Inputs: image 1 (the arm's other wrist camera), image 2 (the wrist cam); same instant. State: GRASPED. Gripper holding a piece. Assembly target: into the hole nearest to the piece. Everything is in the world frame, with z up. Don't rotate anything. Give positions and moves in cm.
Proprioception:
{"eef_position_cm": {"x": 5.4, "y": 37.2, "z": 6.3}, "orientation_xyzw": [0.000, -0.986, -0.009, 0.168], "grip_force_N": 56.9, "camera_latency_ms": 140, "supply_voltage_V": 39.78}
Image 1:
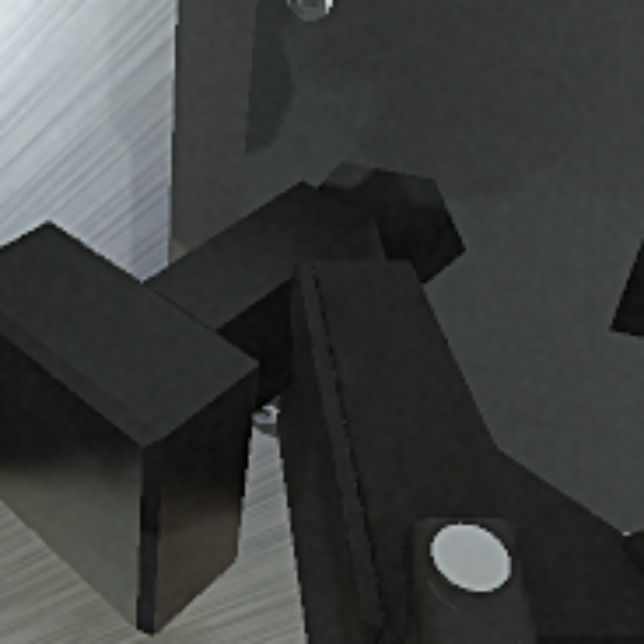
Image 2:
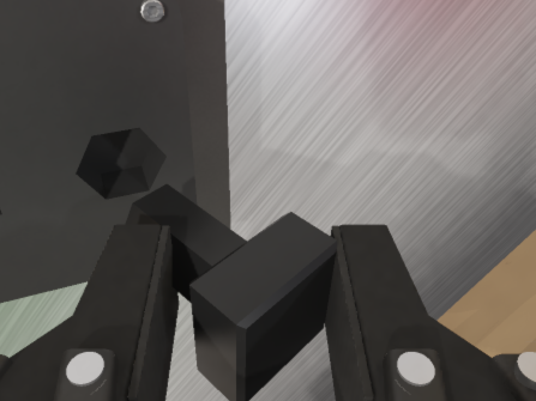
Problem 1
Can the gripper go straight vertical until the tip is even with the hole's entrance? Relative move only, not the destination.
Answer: {"x": 0.0, "y": 0.0, "z": -1.3}
